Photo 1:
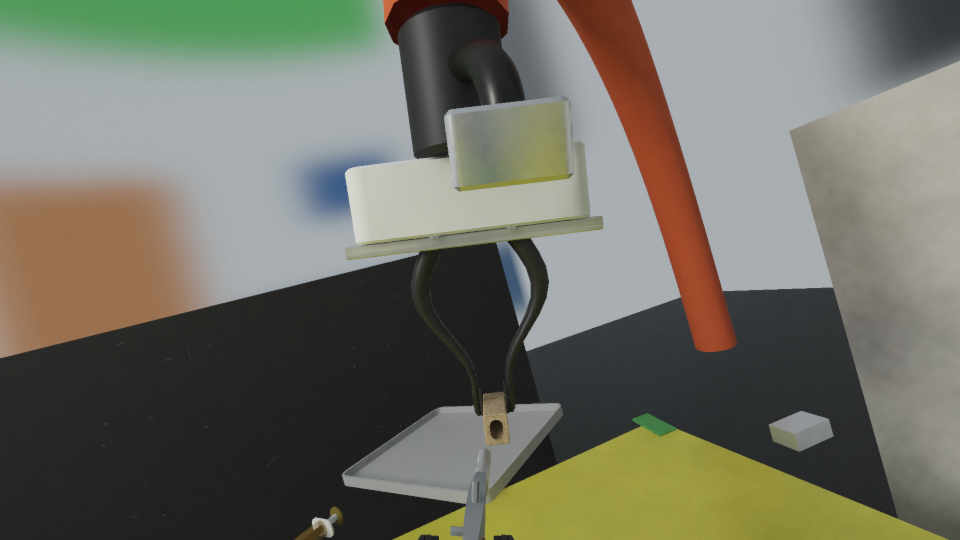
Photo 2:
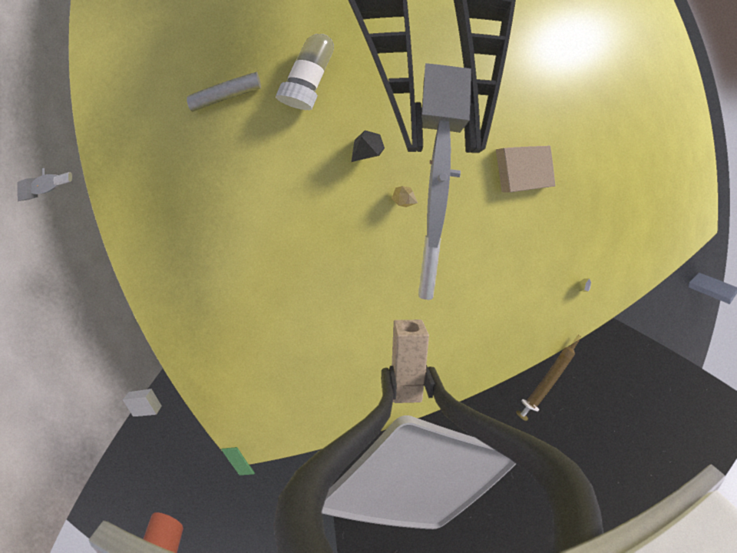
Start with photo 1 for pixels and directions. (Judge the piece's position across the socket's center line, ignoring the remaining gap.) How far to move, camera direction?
7.8 mm toward the camera.
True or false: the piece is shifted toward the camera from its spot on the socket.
False
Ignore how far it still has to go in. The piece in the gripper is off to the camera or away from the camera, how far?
Away from the camera, 7.8 mm.
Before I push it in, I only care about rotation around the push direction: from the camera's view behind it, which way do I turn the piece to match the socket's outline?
Counterclockwise
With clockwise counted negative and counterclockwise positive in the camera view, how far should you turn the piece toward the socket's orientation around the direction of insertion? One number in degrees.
+8°
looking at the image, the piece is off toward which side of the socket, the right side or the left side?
the left side
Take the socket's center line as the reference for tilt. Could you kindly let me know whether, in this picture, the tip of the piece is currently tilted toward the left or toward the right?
The tip is tilted toward the right.
